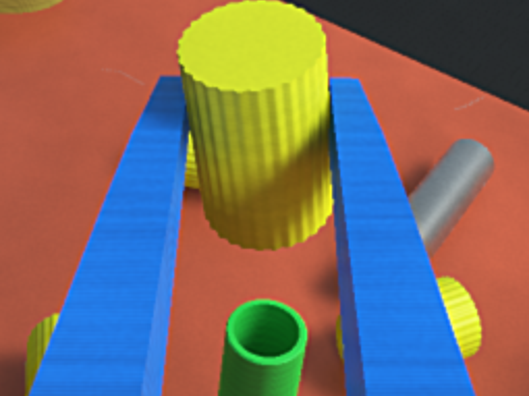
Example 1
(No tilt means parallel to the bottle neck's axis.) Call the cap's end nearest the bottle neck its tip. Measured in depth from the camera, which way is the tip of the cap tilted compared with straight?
Away from the camera
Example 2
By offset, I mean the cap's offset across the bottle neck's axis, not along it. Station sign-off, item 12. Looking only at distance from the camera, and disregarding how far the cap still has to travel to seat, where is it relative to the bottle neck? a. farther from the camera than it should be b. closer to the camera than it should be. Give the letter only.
a
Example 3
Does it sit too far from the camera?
Yes.
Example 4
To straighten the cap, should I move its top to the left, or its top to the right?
Top to the right
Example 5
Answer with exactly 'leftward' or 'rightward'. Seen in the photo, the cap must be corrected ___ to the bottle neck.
rightward
